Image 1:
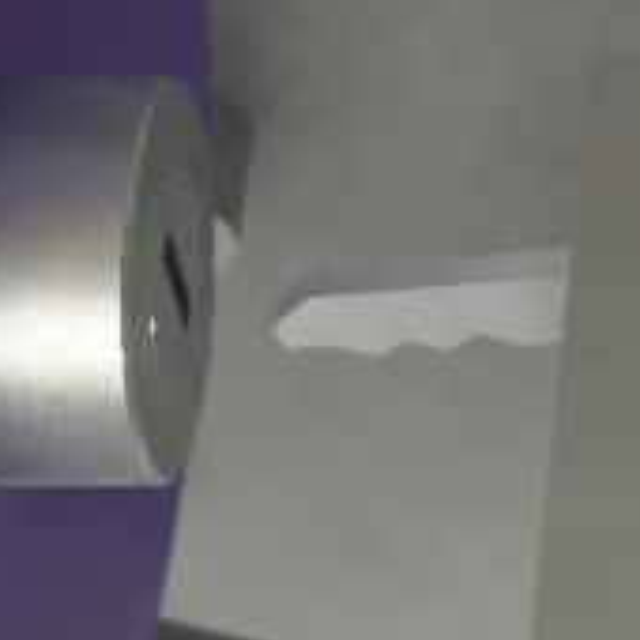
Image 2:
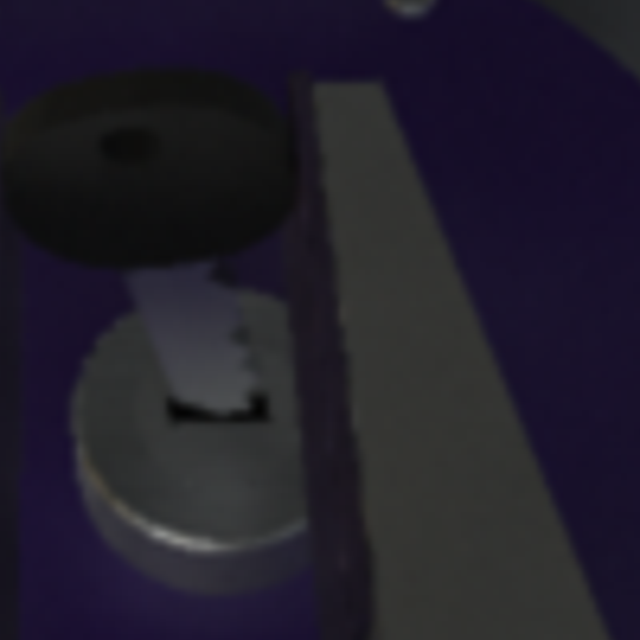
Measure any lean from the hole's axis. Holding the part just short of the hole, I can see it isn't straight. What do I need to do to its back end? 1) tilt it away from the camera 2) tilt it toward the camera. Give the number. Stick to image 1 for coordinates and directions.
1
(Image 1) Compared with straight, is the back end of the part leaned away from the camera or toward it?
Toward the camera
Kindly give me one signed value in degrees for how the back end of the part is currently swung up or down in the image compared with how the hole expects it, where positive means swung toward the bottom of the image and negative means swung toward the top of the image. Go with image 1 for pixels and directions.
-5°
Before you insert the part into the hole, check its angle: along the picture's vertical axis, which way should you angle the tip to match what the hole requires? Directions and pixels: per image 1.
Up
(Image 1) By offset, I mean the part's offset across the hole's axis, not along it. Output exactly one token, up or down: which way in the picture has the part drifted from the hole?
down
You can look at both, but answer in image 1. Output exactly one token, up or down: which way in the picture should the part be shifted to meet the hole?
up
